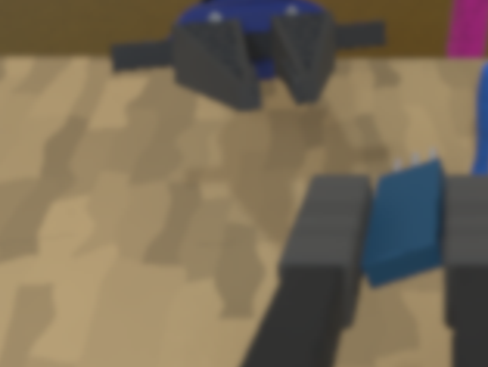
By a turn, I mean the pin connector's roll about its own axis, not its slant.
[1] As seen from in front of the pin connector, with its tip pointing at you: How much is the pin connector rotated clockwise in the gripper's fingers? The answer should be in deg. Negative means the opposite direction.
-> 20

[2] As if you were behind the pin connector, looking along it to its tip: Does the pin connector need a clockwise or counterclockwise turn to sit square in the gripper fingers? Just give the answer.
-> clockwise
